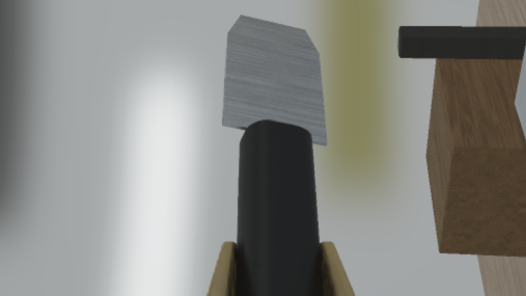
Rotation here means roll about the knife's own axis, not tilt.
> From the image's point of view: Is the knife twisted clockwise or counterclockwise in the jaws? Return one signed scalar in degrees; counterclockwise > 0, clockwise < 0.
-18
